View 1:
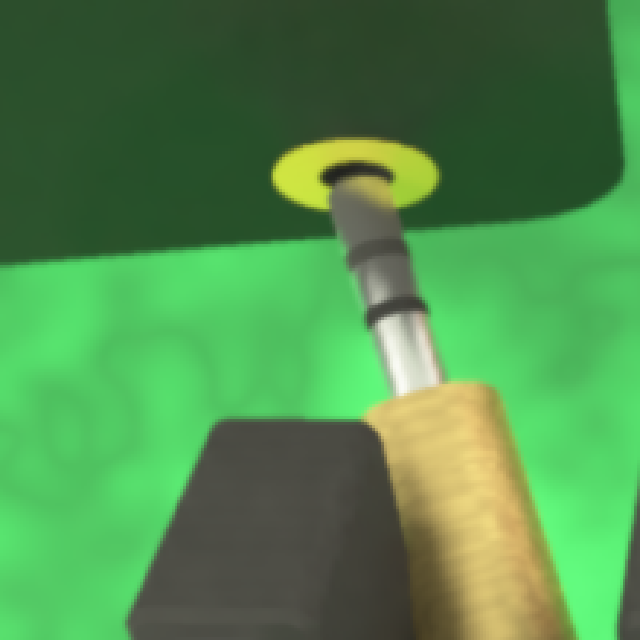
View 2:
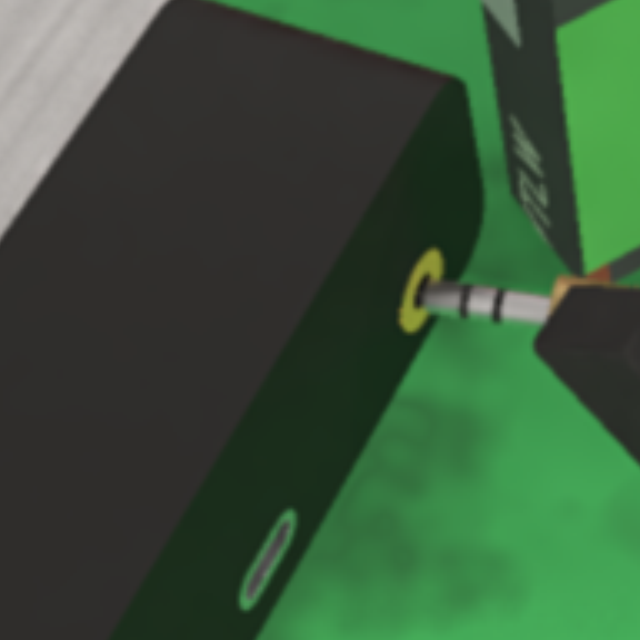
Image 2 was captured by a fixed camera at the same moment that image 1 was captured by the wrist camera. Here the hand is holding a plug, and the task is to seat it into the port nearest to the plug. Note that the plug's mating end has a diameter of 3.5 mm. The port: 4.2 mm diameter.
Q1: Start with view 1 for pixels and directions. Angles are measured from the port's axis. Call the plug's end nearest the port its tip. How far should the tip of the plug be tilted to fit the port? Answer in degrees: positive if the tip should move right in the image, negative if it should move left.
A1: +11°
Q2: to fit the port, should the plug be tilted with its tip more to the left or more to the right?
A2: right
